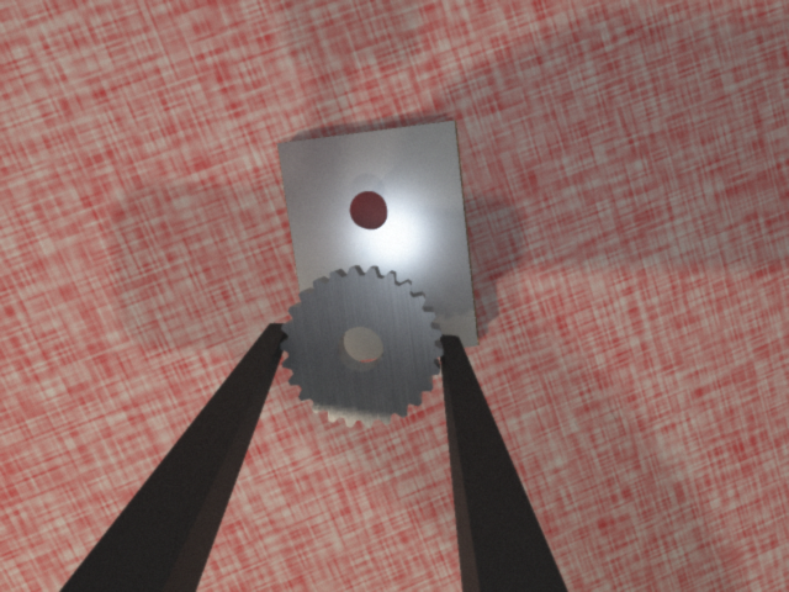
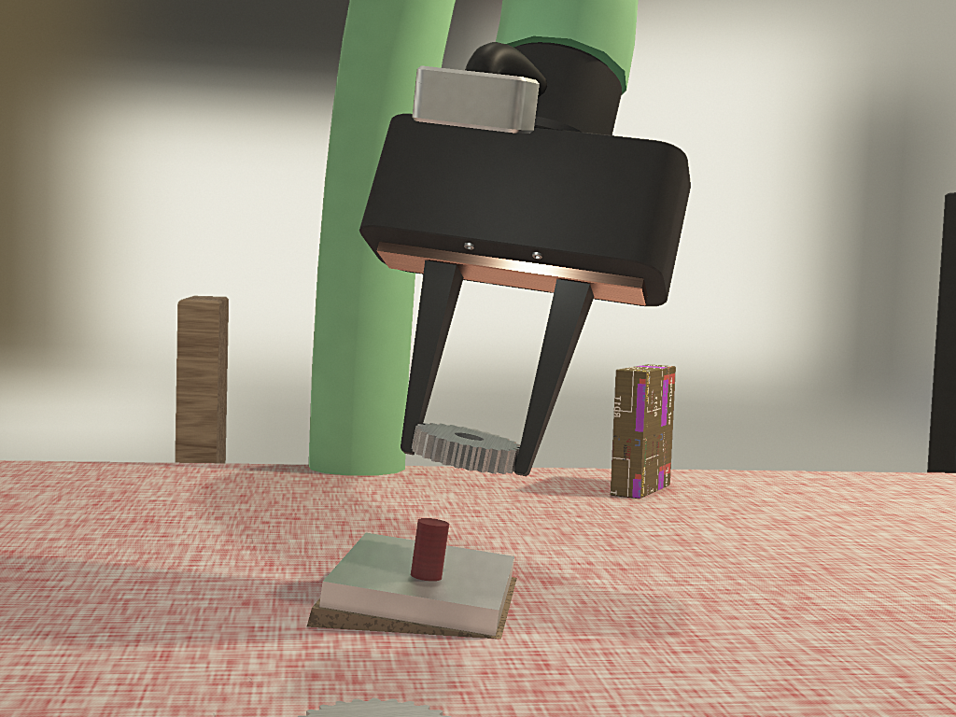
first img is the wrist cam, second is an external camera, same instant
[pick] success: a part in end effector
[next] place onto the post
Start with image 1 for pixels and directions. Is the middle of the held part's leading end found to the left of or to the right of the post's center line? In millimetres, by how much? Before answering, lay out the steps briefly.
Leading end at (364, 341), post at (368, 210)
Gap along the axis ≈ 22.2 mm
Pushed straight on, it lands at (368, 327)
Its miss has a component of 0.9 px to the left
Scale that way ≈ 2.66 px/mm
Offset = 0.9 / 2.66 = 0.3 mm
=> left, 0.3 mm

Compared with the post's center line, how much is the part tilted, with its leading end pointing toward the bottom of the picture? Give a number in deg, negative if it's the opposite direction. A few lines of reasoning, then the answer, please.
Leading end at (364, 341)
10 mm back along its center line: (360, 348)
If it were straight, that would be at (363, 348)
The difference has a component of 0.2 px toward the top of the picture
At about 3.14 px/mm, that's 0.2 / 3.14 = 0.1 mm
Its back end leans asin(0.1 / 10) = 1° that way, so its leading end points toward the bottom of the picture
=> 1

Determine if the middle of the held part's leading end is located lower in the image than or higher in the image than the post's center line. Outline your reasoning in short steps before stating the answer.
Leading end at (364, 341), post at (368, 210)
Gap along the axis ≈ 22.2 mm
Pushed straight on, it lands at (368, 327)
Its miss has a component of 117.7 px toward the bottom of the picture
Scale that way ≈ 2.66 px/mm
Offset = 117.7 / 2.66 = 44.2 mm
=> lower

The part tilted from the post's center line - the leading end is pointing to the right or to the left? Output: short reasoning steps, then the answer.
Leading end at (364, 341)
10 mm back along its center line: (360, 348)
If it were straight, that would be at (363, 348)
The difference has a component of 2.2 px to the left
At about 3.21 px/mm, that's 2.2 / 3.21 = 0.7 mm
Its back end leans asin(0.7 / 10) = 4° that way, so its leading end points to the right
=> right

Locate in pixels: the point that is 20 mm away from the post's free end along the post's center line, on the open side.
(365, 206)

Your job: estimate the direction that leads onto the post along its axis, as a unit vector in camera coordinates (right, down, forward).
[0.00, -0.12, 0.99]

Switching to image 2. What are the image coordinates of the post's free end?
(433, 522)

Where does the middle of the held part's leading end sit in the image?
(464, 459)

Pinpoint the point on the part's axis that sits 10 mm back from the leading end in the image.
(468, 438)

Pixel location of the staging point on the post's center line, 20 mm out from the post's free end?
(439, 477)

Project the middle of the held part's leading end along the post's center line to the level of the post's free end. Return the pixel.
(458, 505)

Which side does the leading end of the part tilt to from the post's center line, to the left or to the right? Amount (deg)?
left, 4 degrees

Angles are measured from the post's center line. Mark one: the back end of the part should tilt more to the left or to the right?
left
